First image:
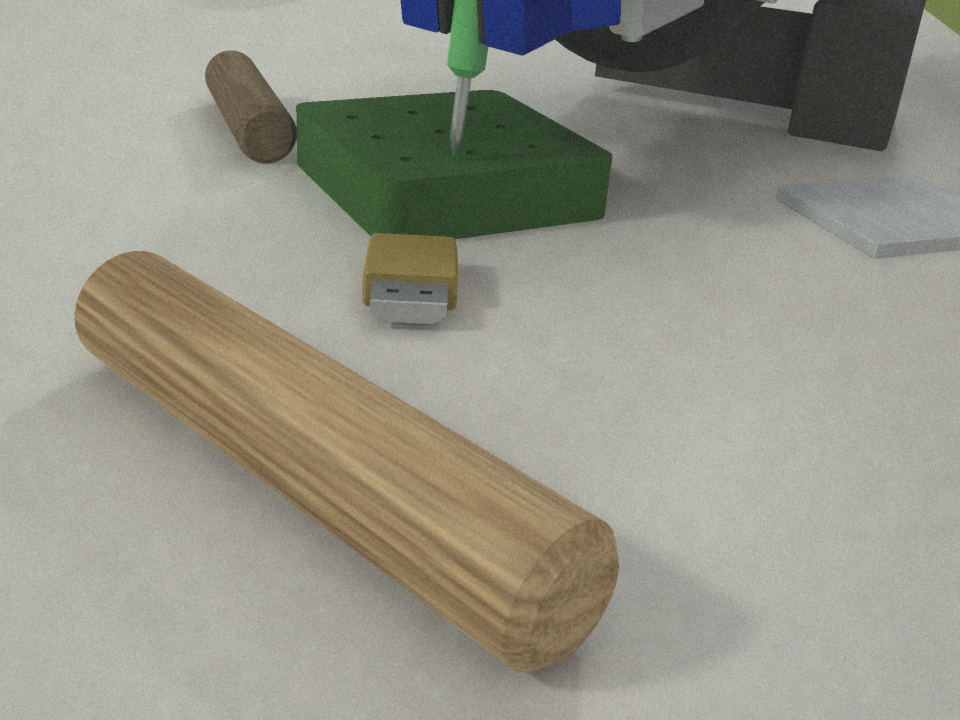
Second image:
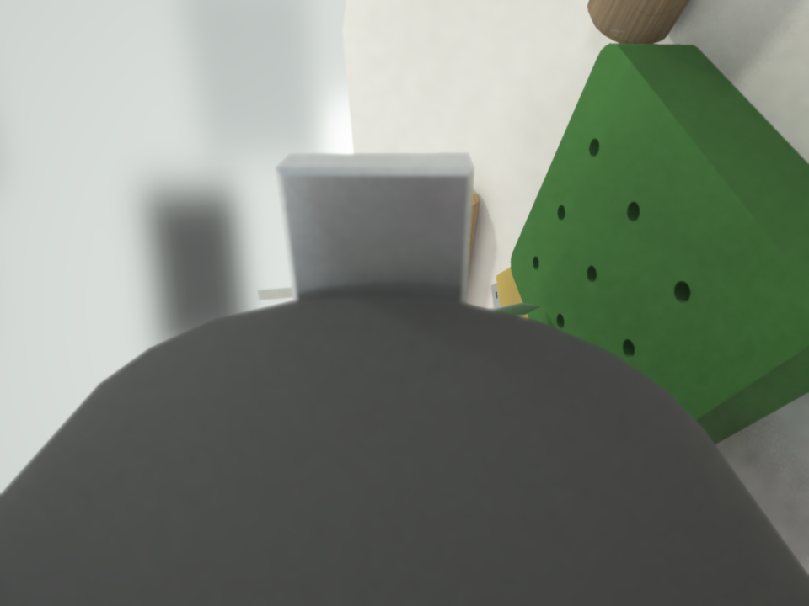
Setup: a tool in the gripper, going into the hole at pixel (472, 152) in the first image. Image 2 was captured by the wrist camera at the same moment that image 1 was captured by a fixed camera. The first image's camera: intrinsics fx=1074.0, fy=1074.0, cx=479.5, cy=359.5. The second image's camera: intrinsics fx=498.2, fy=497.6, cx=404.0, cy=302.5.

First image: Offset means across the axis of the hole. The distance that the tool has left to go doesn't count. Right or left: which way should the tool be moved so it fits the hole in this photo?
right
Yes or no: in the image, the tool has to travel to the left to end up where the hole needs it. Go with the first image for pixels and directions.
No
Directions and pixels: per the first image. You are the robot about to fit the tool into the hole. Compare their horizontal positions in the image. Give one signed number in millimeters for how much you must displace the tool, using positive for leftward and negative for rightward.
-4.2 mm
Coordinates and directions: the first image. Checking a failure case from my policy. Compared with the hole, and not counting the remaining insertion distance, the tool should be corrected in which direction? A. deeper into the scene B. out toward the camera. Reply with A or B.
A
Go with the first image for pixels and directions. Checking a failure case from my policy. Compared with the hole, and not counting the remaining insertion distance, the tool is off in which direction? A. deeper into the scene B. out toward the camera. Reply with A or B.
B
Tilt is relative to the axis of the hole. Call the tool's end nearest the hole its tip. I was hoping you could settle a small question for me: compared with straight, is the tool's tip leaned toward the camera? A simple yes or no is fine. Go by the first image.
Yes
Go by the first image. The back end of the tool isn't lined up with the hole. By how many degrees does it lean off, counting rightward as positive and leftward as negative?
+4°
